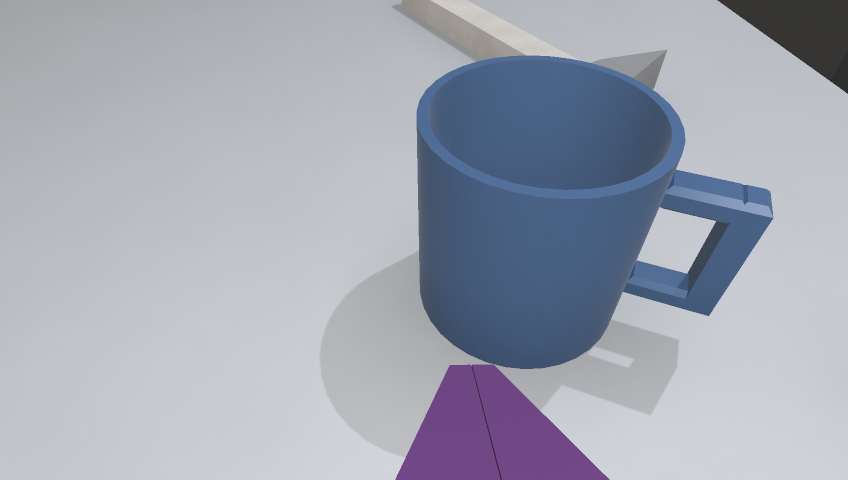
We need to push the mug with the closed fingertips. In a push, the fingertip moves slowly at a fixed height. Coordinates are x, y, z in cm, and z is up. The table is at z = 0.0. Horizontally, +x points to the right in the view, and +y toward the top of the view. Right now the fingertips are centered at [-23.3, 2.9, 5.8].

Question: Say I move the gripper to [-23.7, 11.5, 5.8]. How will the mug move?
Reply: It slides, and turns clockwise by about 35° (seen from above).
